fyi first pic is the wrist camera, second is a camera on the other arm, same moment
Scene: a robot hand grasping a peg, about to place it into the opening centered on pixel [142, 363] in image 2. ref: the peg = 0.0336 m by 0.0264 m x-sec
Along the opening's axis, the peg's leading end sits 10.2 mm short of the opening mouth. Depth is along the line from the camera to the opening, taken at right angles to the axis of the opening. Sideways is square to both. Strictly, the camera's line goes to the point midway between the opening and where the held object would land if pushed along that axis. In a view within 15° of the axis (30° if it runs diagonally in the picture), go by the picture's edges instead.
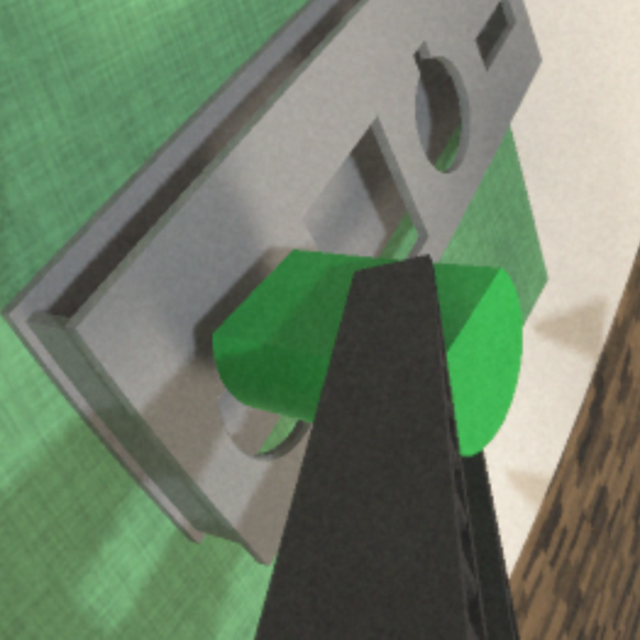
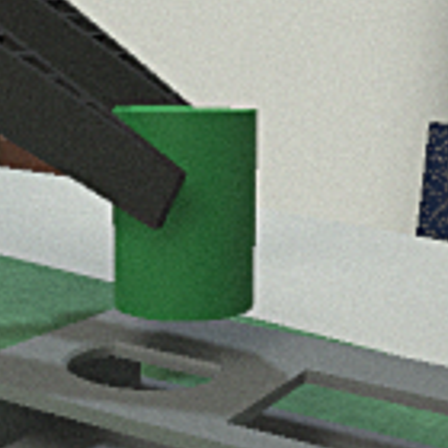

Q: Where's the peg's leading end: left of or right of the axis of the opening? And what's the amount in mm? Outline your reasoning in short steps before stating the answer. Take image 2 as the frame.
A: Leading end at [183, 303], opening at [142, 363]
Gap along the axis ≈ 10.2 mm
Pushed straight in, it lands at [181, 343]
Its miss has a component of 37.7 px right
Scale that way ≈ 4.26 px/mm
Offset = 37.7 / 4.26 = 8.8 mm
Answer: right, 8.8 mm

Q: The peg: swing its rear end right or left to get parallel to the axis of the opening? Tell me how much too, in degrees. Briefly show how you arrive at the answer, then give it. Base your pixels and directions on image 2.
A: Leading end at [183, 303]
30 mm back along its center line: [184, 179]
If it were straight, that would be at [192, 179]
The difference has a component of 8.0 px left
At about 4.29 px/mm, that's 8.0 / 4.29 = 1.9 mm
Its rear end leans asin(1.9 / 30) = 4° that way, so its leading end points right
Answer: right, 4°

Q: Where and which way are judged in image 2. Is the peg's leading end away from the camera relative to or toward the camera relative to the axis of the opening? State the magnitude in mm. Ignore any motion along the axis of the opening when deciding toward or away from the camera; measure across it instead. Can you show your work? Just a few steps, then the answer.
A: Image 2: leading end at [183, 303], opening at [142, 363]
Image 1: leading end at [271, 327], opening at [274, 381]
Let g be the gap along the axis, d the offset away from image 2's camera, and s the offset to the right in image 2
s ≈ 8.9 mm
In image 2 it looks 14.9 mm out along the axis: 0.95 g + 0.31 d - 0.01 s = 14.9
In image 1 it looks -2.0 mm out along the axis: 0.78 g - 0.62 d + 0.08 s = -2.0
Solving: g = 10.2 mm, d = 17.2 mm
Answer: away, 17.2 mm

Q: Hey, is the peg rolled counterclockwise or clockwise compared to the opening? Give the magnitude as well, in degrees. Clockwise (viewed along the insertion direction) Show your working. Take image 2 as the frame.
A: Across its leading end, its midline runs from [128, 294] to [243, 313]
Matched to the opening, that would run from [125, 295] to [246, 312]
So it's rolled about 6° clockwise
Answer: clockwise, 6°
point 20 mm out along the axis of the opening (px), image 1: [349, 392]
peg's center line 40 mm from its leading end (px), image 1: [447, 355]
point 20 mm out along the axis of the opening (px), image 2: [146, 277]
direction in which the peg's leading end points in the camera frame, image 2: [-0.01, 0.94, 0.33]
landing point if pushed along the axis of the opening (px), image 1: [233, 322]
